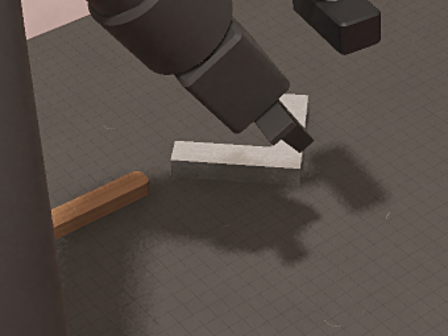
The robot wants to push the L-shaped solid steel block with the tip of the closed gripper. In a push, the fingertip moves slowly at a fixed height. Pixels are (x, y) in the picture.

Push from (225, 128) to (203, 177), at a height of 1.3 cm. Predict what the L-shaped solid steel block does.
It slides, and turns counterclockwise by about 35° (seen from above).
